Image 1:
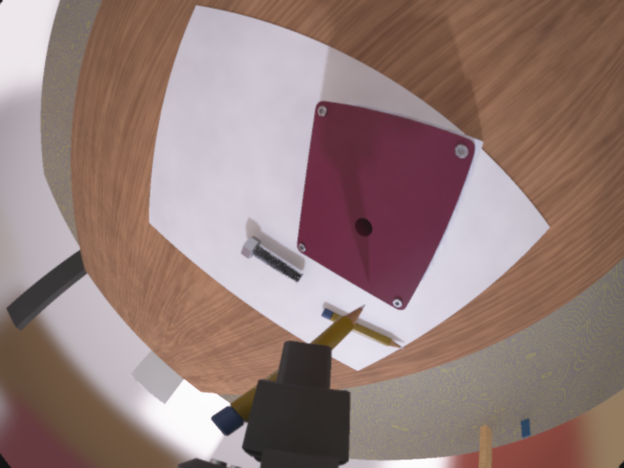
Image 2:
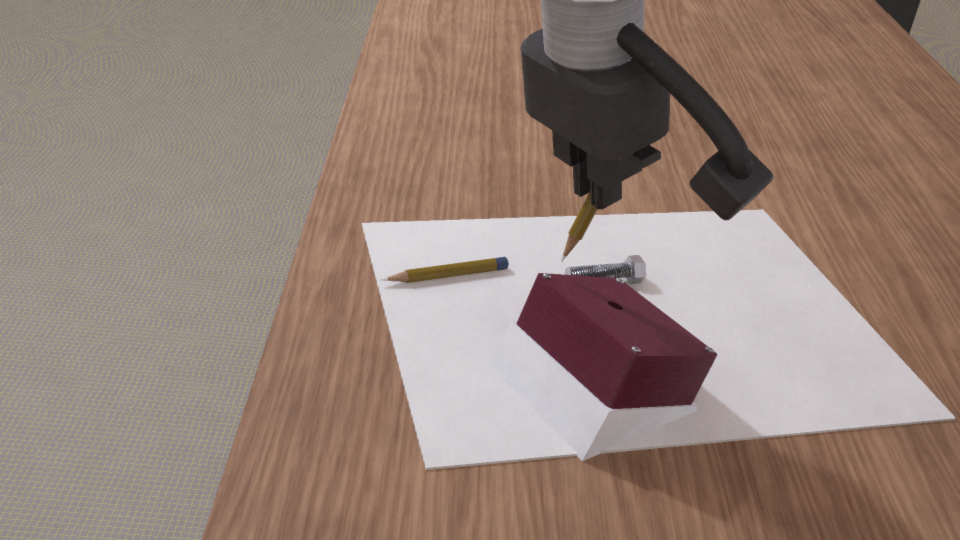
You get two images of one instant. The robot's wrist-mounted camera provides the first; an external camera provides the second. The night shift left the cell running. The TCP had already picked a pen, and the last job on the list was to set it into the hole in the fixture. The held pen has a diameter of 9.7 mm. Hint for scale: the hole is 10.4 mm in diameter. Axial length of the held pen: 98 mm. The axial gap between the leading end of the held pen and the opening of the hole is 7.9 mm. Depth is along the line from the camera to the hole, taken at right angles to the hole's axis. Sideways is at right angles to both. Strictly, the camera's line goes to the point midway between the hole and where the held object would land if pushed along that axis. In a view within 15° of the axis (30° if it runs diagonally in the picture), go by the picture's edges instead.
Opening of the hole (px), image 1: [363, 227]
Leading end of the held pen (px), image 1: [364, 305]
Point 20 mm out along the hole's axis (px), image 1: [343, 242]
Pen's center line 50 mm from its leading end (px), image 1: [306, 359]
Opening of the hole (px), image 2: [615, 305]
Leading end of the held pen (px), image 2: [561, 261]
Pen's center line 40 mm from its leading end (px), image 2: [589, 207]
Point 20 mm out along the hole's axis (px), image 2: [628, 278]
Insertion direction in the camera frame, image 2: [-0.36, 0.87, 0.34]
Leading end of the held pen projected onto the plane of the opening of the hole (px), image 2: [556, 272]
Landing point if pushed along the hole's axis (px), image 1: [370, 297]

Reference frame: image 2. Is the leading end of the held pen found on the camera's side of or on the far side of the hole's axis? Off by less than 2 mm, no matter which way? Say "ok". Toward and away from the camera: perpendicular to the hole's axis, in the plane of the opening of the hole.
Far side

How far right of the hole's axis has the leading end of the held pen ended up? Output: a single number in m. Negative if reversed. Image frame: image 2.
-0.0424

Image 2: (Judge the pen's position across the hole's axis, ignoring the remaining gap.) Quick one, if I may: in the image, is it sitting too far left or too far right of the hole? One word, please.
left

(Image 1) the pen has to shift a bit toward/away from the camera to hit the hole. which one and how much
toward, 32.0 mm
